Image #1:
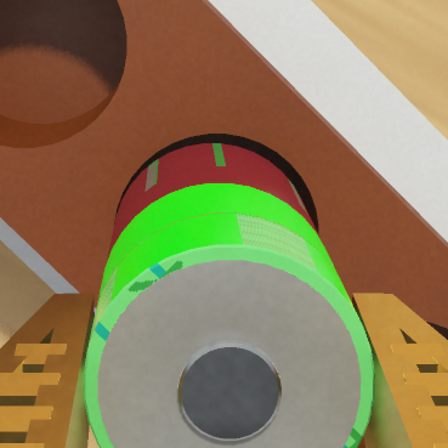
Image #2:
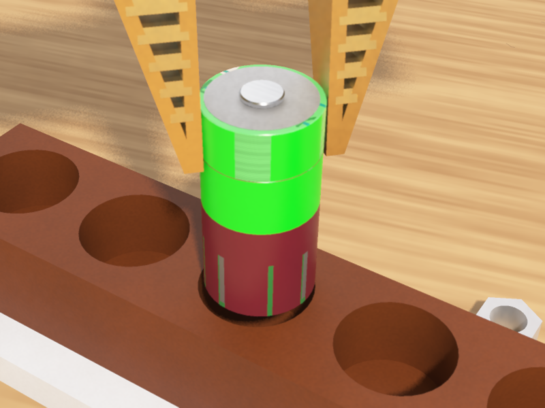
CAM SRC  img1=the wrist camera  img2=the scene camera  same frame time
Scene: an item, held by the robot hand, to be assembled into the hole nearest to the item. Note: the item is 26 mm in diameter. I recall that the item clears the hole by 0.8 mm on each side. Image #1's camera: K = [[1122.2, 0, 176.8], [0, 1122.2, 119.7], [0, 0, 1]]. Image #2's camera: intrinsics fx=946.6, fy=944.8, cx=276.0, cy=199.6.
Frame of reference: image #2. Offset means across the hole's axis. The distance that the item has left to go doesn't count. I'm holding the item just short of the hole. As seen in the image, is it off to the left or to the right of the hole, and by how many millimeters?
To the right, 0.7 mm
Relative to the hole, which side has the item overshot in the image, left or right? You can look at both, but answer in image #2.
Right
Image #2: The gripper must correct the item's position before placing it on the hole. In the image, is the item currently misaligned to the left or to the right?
To the right
